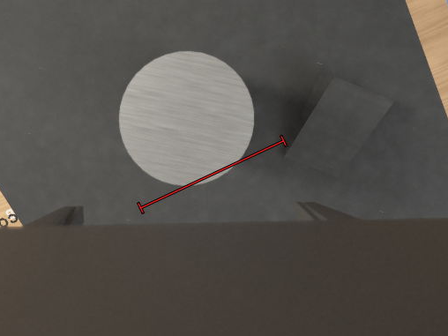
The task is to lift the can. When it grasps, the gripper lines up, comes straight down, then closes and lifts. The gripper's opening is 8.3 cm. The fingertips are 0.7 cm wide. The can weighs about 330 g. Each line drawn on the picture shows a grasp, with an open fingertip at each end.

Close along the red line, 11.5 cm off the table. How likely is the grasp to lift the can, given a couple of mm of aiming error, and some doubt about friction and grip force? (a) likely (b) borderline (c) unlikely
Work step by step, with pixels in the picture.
Open fingertips: [140, 207] and [283, 140]
Way in: clear.
The fingers overlap it by 0.7 cm from their tips.
They meet a corner or a slope.
That's too steep for friction to hold.
Answer: c
